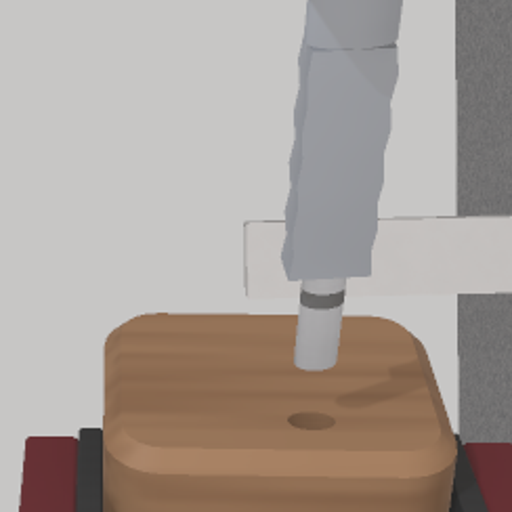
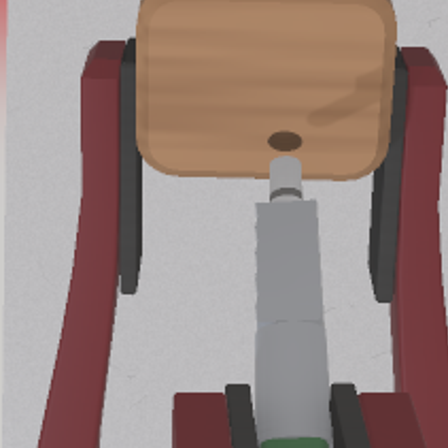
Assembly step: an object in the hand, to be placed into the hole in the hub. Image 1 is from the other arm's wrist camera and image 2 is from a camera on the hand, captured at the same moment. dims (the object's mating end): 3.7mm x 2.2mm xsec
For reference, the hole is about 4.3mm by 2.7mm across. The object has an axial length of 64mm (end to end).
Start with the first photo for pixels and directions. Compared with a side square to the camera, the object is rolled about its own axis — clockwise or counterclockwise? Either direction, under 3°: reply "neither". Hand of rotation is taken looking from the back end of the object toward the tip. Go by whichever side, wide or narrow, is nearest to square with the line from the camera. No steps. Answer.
counterclockwise

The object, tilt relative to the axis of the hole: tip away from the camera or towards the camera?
away

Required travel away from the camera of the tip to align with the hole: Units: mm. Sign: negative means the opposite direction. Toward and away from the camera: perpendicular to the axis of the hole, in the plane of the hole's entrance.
0

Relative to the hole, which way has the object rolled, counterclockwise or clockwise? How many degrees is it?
counterclockwise, 6°
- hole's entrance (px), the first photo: (311, 421)
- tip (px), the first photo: (315, 362)
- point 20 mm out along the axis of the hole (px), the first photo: (328, 222)
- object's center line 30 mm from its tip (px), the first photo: (347, 64)
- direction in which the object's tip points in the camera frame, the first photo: [0.01, 0.82, 0.57]
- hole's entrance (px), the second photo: (285, 141)
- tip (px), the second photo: (285, 163)
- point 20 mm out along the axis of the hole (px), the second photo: (290, 212)
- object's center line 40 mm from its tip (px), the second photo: (292, 382)
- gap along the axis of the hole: 6 mm
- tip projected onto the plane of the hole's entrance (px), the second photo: (283, 142)
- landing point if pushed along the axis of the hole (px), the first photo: (309, 422)
